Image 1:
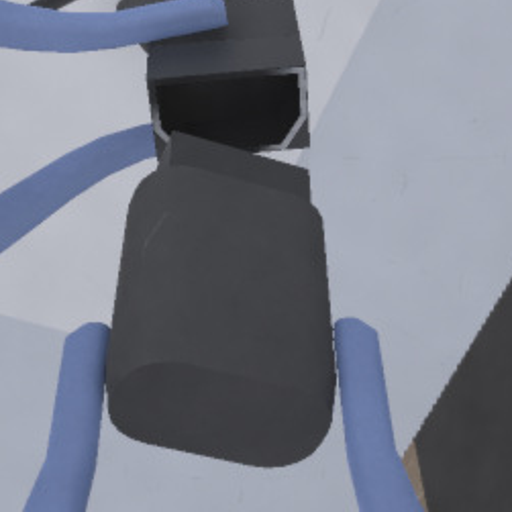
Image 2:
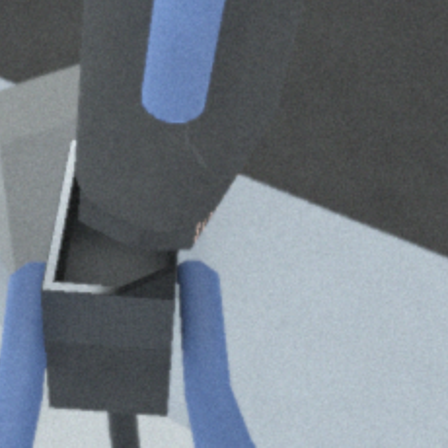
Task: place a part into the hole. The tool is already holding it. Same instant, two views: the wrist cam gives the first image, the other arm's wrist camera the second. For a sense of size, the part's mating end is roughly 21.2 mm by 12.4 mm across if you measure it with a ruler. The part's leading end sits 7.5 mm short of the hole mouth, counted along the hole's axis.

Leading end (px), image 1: (227, 179)
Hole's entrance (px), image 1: (230, 114)
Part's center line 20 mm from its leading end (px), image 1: (224, 279)
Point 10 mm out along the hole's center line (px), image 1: (233, 152)
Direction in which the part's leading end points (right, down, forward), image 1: [-0.04, -0.54, 0.84]
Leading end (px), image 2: (172, 181)
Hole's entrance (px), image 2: (118, 213)
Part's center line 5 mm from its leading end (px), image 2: (176, 153)
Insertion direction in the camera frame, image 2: [-0.03, 0.81, 0.59]
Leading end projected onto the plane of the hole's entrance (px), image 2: (170, 224)
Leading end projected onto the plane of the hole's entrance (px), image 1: (225, 149)
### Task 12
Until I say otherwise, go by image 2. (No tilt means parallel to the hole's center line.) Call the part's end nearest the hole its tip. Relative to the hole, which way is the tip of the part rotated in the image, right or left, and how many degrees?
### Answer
Left, 3.9 degrees
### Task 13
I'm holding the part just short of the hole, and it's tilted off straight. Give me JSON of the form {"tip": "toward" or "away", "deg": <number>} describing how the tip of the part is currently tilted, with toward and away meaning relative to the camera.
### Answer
{"tip": "away", "deg": 3.7}
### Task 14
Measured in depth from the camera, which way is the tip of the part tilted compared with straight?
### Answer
Away from the camera
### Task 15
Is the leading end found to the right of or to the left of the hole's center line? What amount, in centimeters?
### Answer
0.6 cm right
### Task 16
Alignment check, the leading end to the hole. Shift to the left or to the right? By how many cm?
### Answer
0.6 cm left
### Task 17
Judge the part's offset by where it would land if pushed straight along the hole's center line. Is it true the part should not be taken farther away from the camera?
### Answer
No
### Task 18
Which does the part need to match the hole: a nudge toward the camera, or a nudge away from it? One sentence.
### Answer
It needs a nudge away from the camera.
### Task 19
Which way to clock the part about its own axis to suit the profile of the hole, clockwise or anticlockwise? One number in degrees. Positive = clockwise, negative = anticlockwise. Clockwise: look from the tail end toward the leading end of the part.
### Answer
-24.5
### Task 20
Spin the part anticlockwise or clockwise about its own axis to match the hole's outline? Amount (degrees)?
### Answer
24.5° anticlockwise
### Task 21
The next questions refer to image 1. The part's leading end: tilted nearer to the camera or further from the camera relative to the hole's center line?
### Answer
Nearer
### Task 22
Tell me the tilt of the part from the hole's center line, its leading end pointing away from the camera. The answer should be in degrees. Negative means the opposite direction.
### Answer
-4.2
